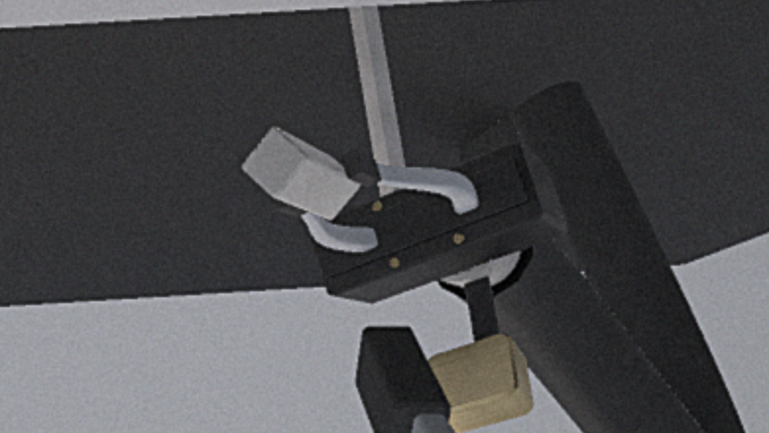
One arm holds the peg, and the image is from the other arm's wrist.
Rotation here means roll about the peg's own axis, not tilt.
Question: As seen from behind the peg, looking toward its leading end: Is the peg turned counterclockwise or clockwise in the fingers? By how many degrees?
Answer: clockwise, 30°
